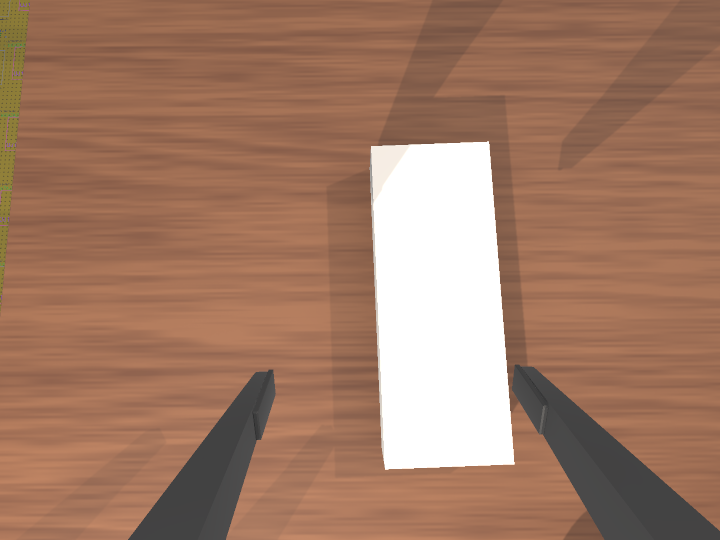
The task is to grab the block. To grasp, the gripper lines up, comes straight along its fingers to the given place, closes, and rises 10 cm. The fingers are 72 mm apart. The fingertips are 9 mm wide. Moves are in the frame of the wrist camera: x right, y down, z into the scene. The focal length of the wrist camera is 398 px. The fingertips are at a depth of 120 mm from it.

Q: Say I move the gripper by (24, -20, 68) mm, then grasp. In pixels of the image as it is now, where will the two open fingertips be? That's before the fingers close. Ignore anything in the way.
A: (355, 299) and (507, 296)

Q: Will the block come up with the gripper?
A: Yes

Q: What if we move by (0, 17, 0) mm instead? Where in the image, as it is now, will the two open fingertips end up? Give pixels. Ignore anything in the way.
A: (274, 437) and (512, 433)

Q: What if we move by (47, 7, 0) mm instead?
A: (430, 404) and (668, 400)

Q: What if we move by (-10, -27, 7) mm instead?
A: (248, 291) and (472, 287)

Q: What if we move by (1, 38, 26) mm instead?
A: (291, 465) and (487, 461)
